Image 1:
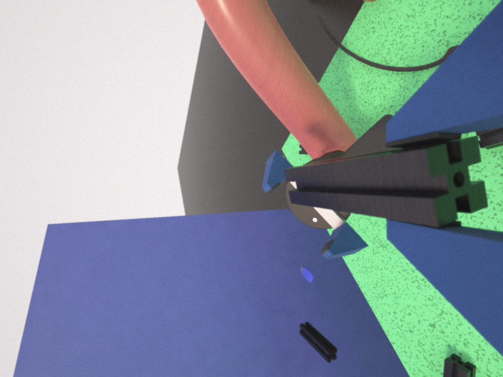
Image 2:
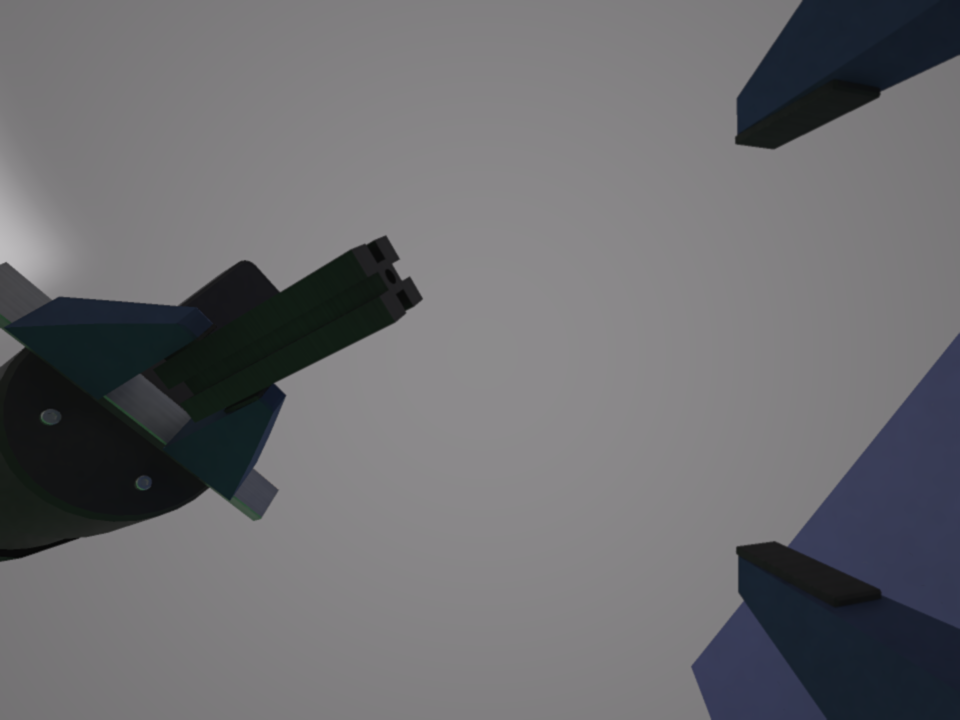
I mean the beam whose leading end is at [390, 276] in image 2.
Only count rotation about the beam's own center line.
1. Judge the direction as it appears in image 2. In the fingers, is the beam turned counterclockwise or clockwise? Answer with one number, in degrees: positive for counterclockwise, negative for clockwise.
-13
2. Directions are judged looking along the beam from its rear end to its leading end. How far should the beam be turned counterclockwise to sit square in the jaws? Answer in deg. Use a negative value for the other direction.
-13
